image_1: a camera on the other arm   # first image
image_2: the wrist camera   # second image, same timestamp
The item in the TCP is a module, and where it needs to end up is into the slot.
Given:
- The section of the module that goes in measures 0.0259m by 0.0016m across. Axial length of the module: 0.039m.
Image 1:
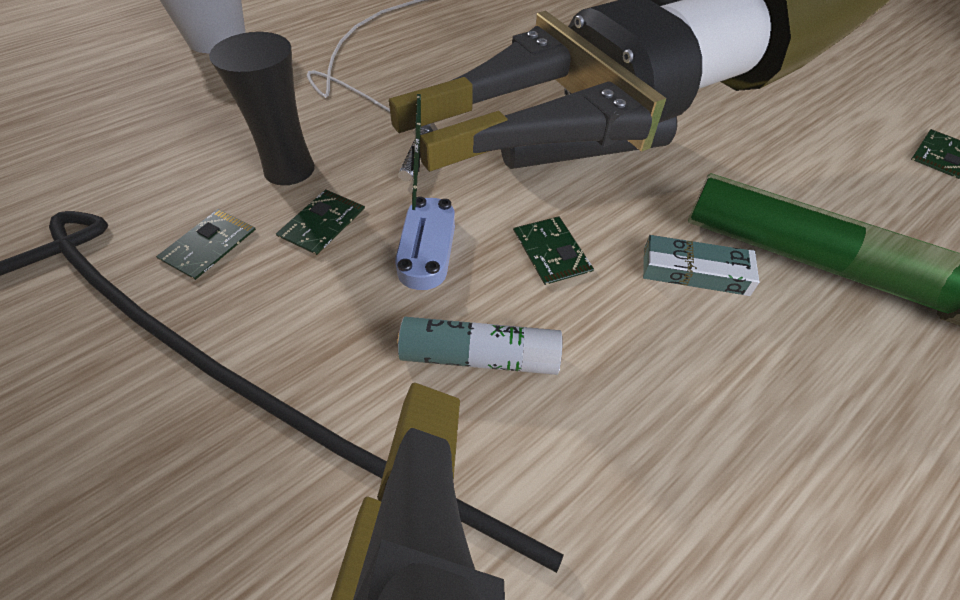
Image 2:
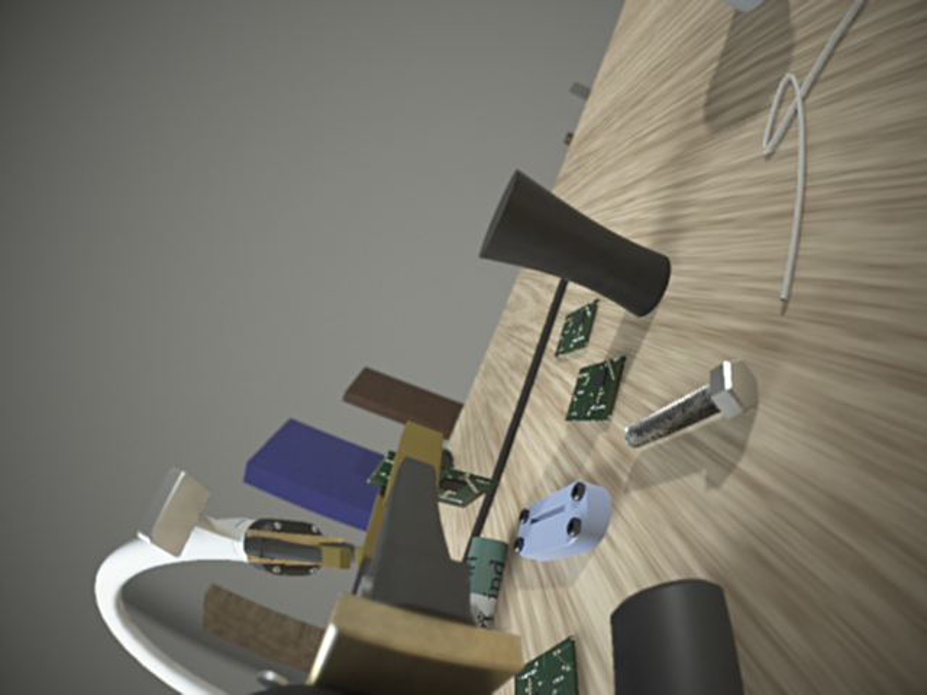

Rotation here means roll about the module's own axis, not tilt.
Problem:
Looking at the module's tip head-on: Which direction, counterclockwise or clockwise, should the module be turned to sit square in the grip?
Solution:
clockwise
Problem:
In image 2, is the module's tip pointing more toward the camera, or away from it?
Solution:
away
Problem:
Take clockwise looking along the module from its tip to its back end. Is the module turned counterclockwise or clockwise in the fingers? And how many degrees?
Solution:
counterclockwise, 26 degrees
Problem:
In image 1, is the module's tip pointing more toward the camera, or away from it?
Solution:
away
